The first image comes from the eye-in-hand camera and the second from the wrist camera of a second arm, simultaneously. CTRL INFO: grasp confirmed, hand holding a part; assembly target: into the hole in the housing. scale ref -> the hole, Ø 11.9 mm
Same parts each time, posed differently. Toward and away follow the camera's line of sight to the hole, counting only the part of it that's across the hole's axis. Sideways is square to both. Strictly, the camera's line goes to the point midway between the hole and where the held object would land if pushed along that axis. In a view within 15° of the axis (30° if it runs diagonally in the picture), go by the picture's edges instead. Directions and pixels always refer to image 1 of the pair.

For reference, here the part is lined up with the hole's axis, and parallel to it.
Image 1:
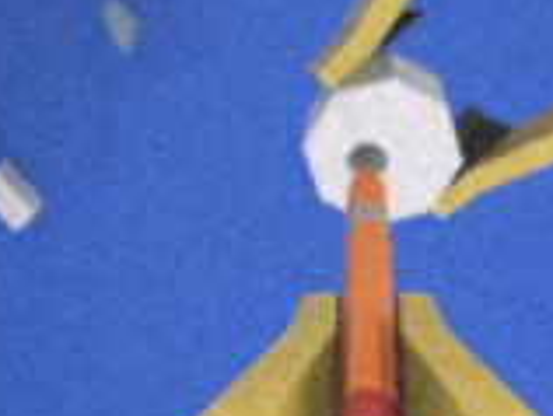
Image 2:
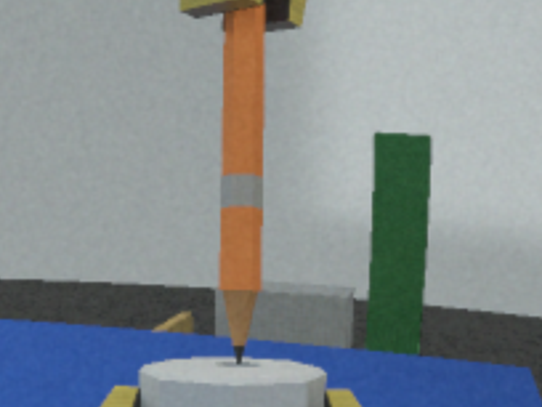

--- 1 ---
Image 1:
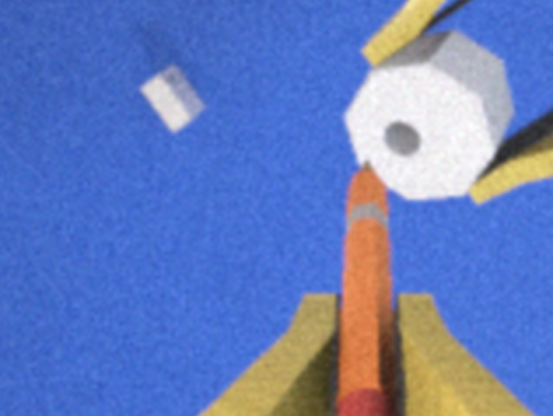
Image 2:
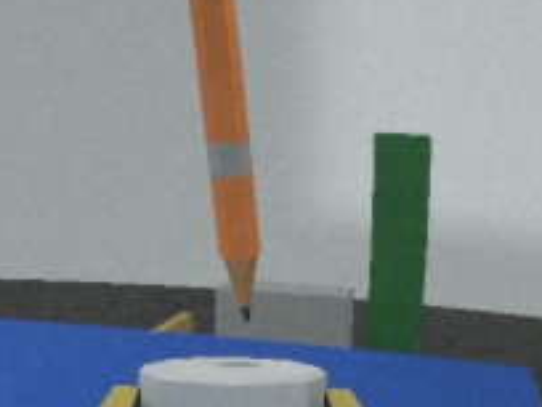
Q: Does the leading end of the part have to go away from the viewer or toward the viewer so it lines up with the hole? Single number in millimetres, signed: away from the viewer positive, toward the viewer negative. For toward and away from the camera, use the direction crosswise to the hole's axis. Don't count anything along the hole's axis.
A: -6.4
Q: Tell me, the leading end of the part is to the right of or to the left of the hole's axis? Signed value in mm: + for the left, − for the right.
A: 4.5
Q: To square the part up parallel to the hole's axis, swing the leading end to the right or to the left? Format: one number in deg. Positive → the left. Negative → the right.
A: -13
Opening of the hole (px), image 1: (402, 139)
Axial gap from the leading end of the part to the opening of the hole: 10.4 mm

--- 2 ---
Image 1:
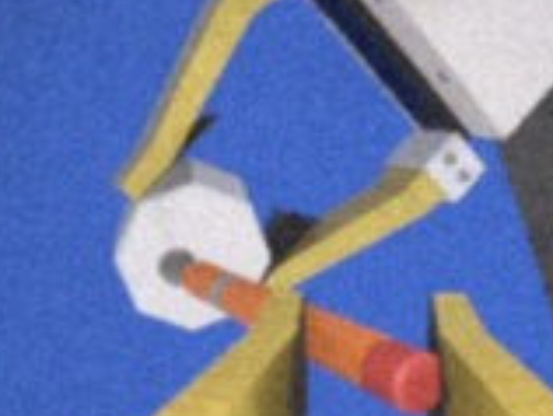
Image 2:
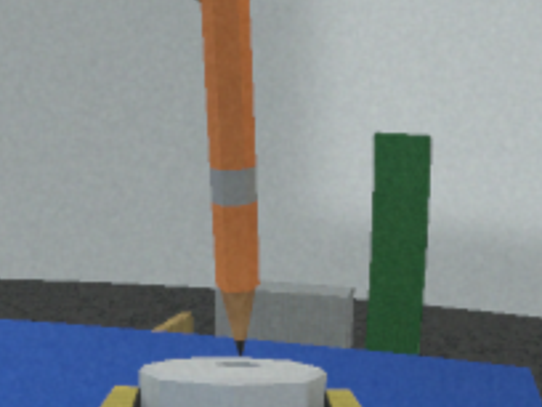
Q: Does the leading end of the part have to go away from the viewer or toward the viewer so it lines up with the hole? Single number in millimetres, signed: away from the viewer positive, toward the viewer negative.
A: 0.6
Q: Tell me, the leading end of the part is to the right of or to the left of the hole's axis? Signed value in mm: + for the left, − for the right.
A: 0.0
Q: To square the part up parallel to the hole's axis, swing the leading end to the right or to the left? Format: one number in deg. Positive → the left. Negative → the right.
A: -17
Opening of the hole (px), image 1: (178, 267)
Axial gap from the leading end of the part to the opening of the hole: 2.4 mm
